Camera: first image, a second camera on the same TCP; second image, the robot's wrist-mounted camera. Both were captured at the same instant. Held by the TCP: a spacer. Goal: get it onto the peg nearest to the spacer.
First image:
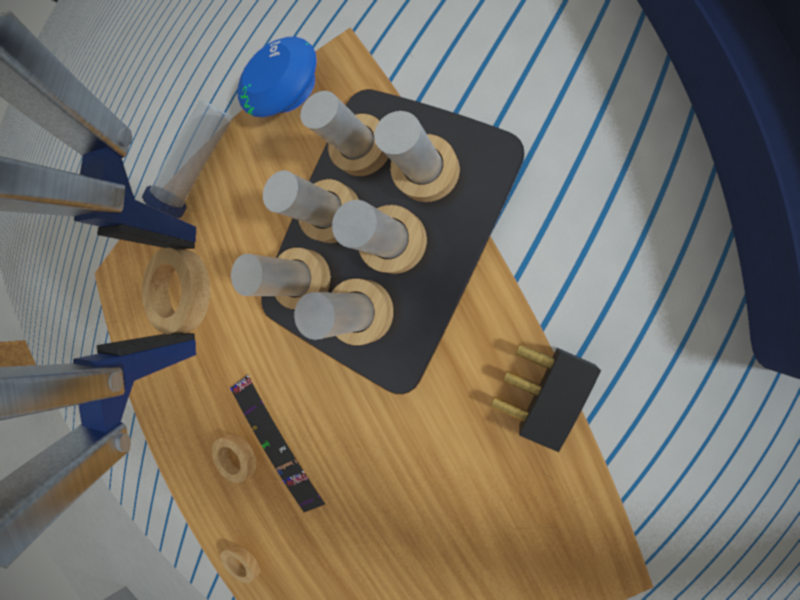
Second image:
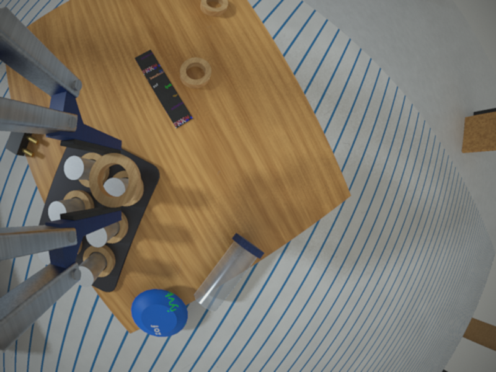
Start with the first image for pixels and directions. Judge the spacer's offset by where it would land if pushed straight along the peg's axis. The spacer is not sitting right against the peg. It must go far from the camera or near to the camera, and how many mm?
Near to the camera, by 8.5 mm.
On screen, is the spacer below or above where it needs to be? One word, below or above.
below
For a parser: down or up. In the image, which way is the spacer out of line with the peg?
down
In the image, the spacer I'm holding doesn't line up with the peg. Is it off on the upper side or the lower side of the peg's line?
lower
